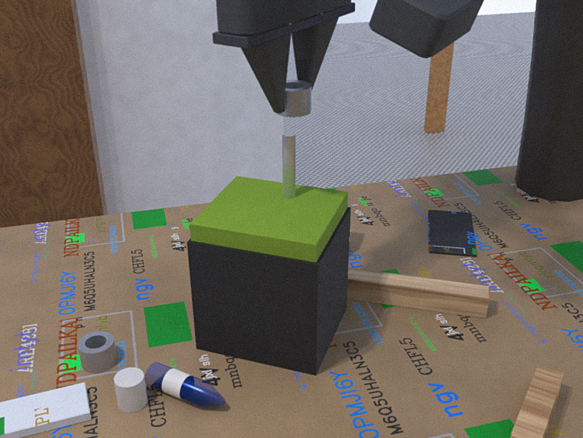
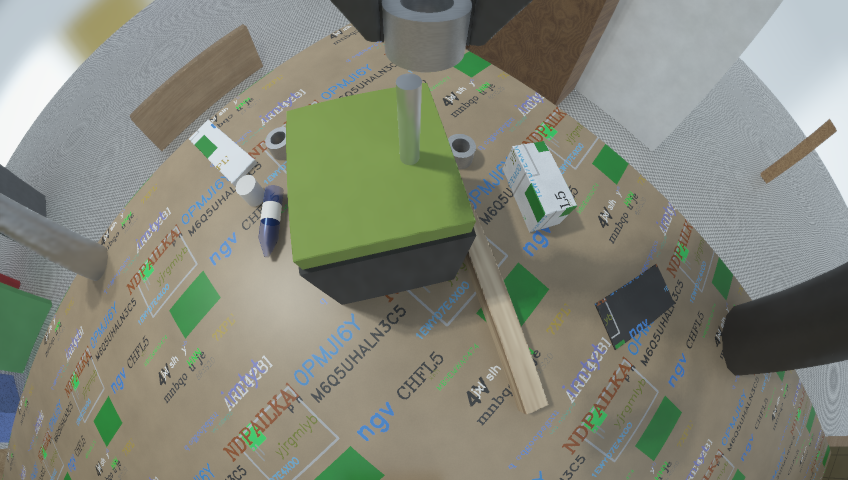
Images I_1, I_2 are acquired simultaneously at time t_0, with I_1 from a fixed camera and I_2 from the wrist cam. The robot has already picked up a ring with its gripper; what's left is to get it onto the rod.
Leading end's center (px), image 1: [292, 111]
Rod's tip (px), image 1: [288, 133]
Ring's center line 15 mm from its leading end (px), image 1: [292, 88]
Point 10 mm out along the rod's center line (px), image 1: [288, 118]
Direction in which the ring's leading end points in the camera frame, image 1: [0.00, 0.88, 0.47]
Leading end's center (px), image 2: [424, 48]
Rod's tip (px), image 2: [408, 81]
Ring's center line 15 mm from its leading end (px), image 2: [426, 6]
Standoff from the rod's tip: 13.7 mm
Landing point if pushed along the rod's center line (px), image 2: [423, 82]
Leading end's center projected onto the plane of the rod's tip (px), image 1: [293, 131]
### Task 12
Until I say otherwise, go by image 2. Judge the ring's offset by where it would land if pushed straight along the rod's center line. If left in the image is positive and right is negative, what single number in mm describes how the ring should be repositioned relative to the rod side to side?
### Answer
+4.7 mm
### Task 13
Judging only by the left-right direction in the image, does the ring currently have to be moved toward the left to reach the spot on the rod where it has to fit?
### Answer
Yes
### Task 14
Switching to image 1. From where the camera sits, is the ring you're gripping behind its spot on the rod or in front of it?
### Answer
Behind
